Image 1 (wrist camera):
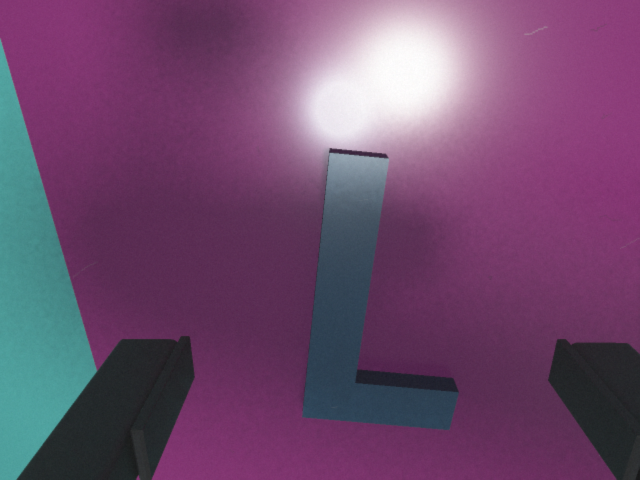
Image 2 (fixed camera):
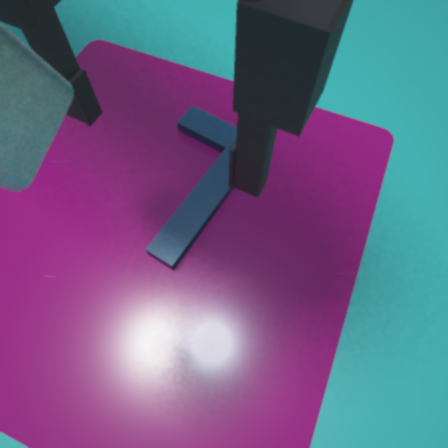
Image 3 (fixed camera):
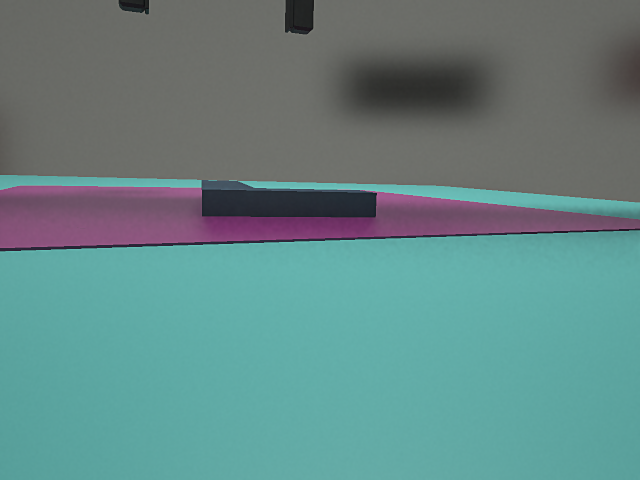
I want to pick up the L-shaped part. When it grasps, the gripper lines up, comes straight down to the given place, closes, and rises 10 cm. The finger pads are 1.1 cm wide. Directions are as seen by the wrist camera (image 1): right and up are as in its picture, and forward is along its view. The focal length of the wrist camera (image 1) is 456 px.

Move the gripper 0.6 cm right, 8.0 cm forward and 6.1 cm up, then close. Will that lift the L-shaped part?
Yes.

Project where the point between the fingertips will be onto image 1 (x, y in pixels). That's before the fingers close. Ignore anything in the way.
(362, 152)
